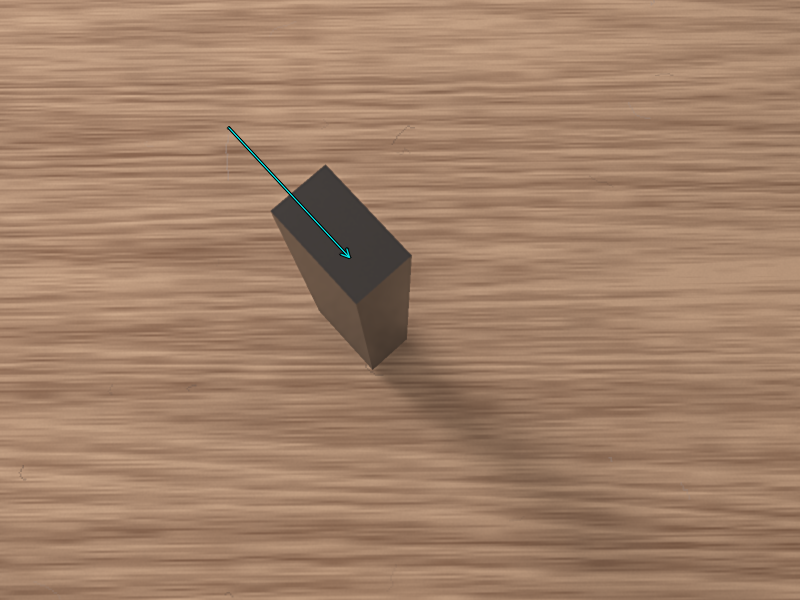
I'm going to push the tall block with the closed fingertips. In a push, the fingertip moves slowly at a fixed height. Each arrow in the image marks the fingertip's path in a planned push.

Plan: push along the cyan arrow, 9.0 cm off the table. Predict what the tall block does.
It starts to tip over.

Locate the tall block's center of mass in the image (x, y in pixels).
(354, 289)
